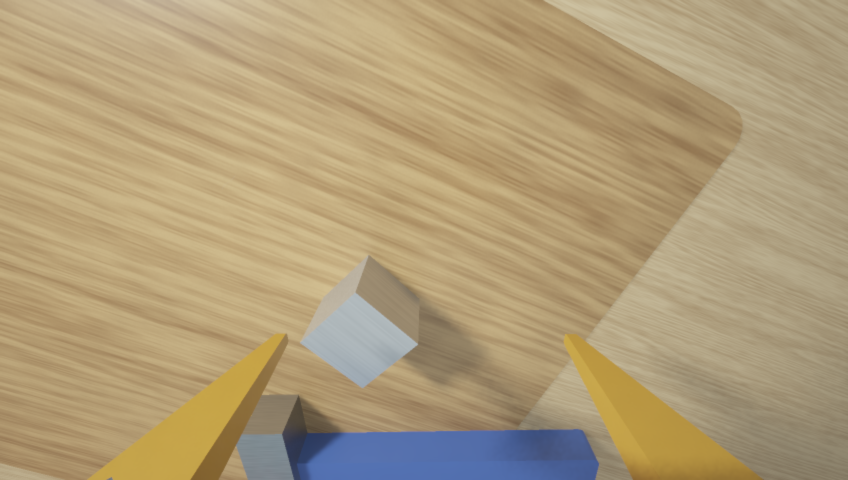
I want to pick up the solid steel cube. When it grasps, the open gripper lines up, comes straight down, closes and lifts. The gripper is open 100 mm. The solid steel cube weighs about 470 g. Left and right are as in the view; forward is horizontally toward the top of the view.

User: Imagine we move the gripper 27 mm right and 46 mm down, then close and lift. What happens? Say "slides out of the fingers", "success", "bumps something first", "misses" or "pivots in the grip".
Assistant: bumps something first

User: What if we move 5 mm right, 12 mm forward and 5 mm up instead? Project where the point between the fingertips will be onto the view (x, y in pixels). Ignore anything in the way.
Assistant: (440, 319)

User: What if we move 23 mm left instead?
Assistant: (363, 337)

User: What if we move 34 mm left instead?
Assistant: (331, 337)

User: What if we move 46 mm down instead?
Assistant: (425, 276)

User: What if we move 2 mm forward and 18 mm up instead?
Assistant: (425, 367)

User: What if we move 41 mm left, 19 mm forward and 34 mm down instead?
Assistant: (330, 251)

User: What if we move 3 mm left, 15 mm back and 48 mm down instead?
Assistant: (419, 300)
